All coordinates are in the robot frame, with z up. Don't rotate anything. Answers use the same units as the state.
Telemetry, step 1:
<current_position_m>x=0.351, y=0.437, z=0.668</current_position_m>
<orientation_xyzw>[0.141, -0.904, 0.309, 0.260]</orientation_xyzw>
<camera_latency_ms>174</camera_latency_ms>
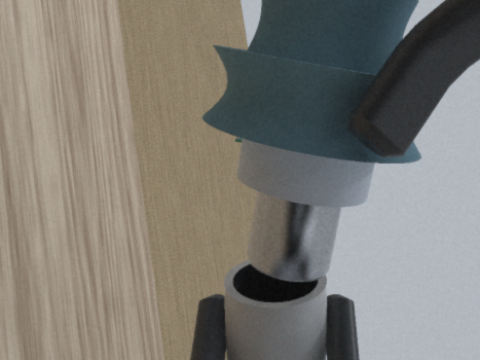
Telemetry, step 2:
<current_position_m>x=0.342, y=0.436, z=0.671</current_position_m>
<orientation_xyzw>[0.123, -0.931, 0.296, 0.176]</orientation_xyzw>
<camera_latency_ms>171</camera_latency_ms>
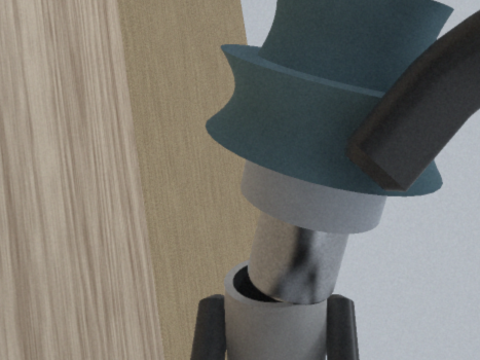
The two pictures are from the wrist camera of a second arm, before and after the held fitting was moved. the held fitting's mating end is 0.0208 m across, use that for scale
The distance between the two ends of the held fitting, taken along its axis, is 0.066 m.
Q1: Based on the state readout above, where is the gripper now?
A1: x=0.342, y=0.436, z=0.671

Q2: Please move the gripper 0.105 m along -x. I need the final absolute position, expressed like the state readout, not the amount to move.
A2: x=0.237, y=0.436, z=0.671
